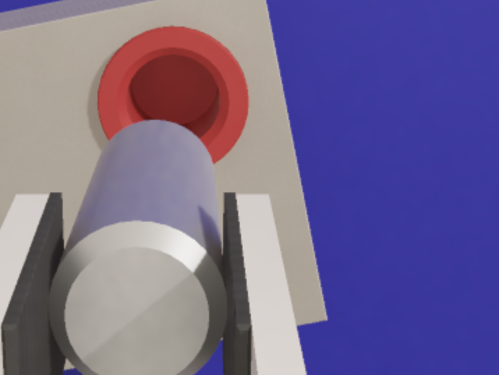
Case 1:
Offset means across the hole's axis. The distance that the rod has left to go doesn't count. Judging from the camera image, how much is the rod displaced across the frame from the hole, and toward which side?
1.7 mm toward the left

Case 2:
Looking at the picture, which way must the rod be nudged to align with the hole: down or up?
Down

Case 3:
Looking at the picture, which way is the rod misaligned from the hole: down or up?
Up

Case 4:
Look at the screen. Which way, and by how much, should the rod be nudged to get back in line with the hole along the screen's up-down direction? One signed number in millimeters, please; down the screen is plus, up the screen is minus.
+2.5 mm
